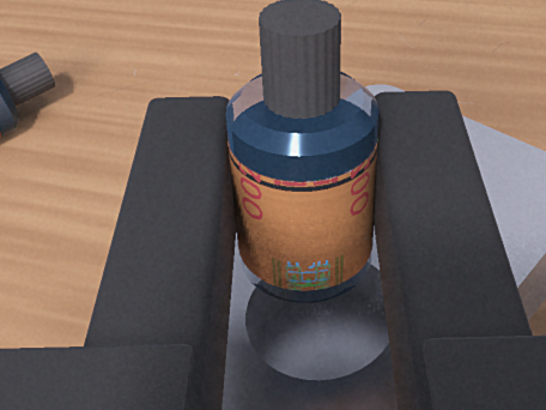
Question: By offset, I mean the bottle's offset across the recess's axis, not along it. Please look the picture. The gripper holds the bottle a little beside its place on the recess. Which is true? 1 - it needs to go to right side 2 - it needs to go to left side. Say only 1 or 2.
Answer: 1
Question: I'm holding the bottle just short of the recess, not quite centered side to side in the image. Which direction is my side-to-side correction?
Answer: Rightward.
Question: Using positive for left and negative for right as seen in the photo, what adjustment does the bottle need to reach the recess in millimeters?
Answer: -1.0 mm
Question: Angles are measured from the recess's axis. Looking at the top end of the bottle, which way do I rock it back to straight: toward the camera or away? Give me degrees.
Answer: Toward the camera, 4°
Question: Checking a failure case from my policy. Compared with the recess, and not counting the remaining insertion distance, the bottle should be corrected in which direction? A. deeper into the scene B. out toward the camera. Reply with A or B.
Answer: B
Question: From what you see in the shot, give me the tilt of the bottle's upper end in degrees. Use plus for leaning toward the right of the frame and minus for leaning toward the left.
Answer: 6°
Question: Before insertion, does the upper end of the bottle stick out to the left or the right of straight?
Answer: right
